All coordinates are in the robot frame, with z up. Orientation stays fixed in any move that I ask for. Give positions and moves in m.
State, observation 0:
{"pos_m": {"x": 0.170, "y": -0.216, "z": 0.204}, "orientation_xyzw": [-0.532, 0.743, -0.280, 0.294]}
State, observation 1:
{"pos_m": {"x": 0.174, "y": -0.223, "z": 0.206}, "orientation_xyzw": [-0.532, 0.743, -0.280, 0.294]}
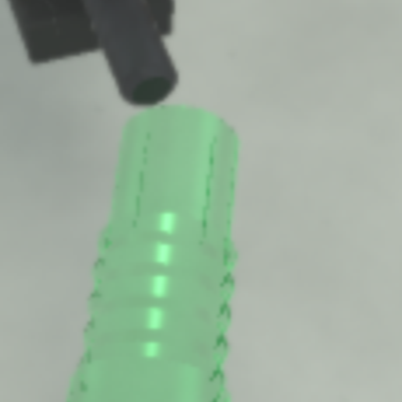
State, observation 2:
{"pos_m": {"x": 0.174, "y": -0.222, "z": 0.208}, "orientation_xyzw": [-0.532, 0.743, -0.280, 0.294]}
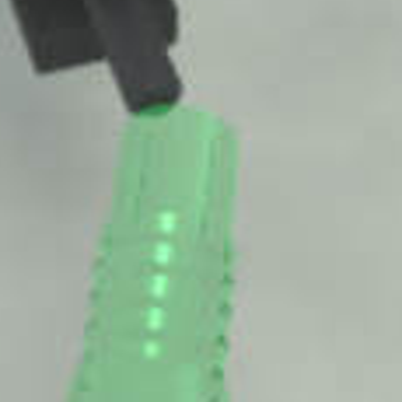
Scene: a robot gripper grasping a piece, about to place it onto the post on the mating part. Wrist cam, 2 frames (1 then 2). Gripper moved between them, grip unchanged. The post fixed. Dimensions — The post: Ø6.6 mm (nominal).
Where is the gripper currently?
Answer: {"x": 0.174, "y": -0.222, "z": 0.208}
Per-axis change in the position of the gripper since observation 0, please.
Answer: {"x": 0.004, "y": -0.006, "z": 0.004}
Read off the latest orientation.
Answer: [-0.532, 0.743, -0.280, 0.294]
